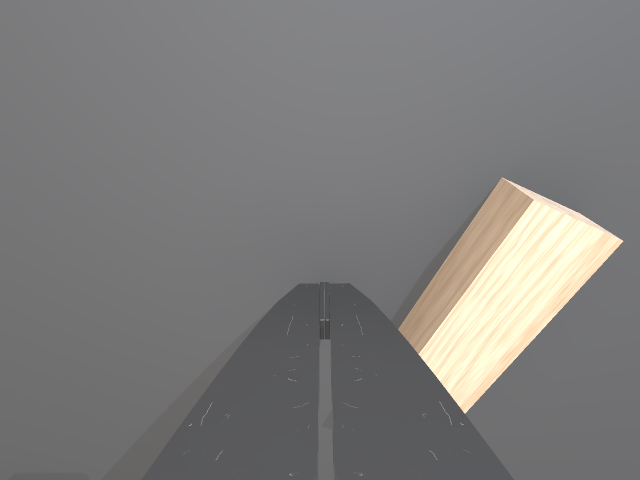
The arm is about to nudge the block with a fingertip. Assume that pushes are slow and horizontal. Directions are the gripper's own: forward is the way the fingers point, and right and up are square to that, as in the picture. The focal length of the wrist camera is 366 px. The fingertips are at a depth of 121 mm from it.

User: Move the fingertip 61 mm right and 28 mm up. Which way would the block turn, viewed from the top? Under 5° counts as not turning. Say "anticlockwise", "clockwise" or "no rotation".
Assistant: clockwise

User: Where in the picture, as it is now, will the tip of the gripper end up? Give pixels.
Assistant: (531, 210)

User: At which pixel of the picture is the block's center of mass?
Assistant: (471, 318)

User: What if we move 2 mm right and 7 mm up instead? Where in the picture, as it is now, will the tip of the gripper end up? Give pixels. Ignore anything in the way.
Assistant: (330, 273)
